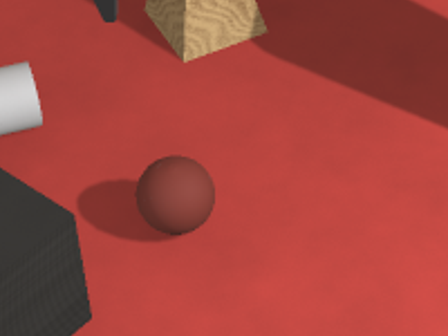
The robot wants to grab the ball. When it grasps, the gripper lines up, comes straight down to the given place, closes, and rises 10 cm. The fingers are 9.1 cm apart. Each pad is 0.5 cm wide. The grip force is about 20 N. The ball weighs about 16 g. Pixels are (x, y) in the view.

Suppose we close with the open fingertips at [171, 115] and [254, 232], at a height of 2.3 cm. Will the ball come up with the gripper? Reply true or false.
false
